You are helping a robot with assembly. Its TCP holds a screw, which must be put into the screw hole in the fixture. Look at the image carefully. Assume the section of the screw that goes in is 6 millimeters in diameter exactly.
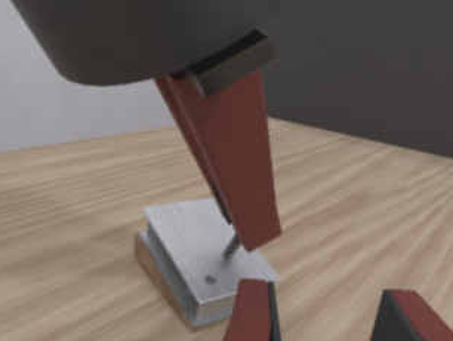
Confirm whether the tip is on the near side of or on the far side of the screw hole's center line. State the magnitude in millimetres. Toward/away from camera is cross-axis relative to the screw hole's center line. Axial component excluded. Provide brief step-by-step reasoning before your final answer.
Tip at (225,256), screw hole at (210,279)
Gap along the axis ≈ 1.0 mm
Pushed straight in, it lands at (225,258)
Its miss has a component of 24.7 px to the far side
Scale that way ≈ 1.3 px/mm
Offset = 24.7 / 1.3 = 19.0 mm
Answer: far side, 19.0 mm
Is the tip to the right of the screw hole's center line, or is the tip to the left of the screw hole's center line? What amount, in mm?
right, 4.3 mm
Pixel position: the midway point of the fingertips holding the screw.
(250,223)
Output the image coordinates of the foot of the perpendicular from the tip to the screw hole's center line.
(211,278)
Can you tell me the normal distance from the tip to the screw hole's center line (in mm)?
19.5 mm
